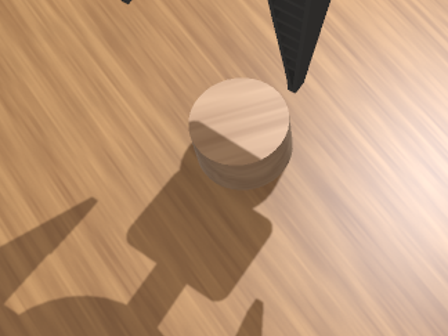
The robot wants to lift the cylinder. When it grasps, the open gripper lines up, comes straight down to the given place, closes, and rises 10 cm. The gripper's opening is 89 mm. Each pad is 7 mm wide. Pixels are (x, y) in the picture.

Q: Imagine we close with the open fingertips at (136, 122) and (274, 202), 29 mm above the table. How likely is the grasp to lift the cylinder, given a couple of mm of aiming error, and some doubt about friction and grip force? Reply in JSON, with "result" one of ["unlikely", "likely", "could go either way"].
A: {"result": "unlikely"}
